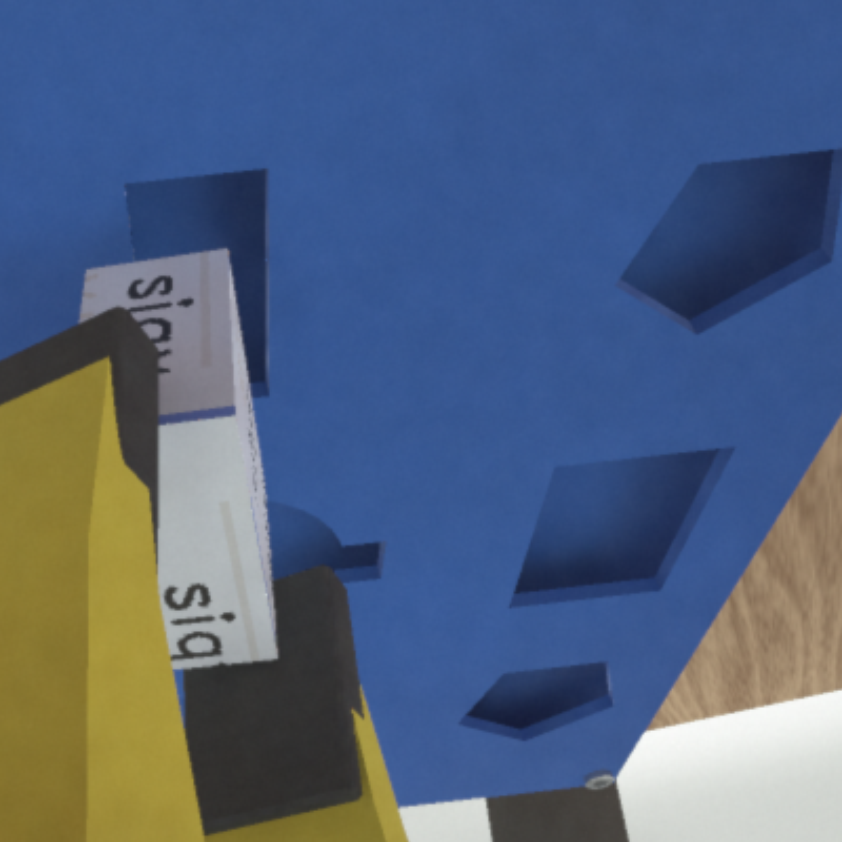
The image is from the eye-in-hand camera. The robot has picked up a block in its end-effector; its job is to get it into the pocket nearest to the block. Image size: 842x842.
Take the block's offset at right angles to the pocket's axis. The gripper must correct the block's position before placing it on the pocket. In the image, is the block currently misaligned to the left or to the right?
To the left

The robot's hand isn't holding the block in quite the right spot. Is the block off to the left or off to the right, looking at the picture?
It's off to the left.

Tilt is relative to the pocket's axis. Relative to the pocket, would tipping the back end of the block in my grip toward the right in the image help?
Yes

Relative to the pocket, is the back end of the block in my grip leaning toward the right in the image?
No

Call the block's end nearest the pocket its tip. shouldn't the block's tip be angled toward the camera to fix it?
yes

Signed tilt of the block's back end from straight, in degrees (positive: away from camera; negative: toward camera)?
-7.0°

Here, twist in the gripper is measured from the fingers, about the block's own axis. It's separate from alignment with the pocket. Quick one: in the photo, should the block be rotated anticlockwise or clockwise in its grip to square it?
It should be rotated anticlockwise in its grip.

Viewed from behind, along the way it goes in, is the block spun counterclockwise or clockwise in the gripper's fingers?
clockwise

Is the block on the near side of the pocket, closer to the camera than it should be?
No

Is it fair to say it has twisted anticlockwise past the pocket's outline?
Yes
